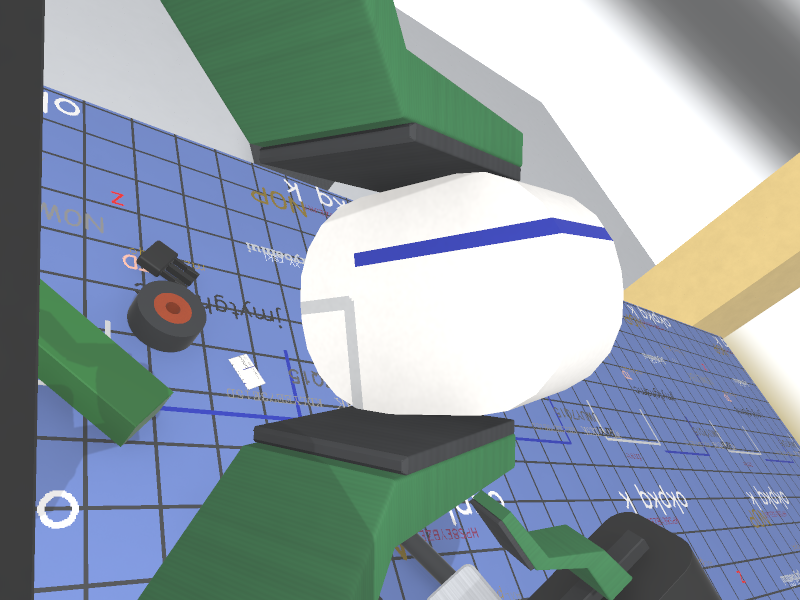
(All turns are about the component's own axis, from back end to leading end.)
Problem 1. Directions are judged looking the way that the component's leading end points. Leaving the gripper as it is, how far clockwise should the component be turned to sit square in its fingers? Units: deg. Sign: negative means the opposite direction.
+7
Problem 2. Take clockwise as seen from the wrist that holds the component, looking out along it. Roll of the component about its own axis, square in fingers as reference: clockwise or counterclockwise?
counterclockwise
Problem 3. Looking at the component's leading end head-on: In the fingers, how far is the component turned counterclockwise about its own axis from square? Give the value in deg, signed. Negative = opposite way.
-7
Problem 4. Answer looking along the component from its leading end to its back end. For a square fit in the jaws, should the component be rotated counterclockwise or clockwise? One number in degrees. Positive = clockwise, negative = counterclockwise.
-7
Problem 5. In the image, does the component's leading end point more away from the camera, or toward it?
away
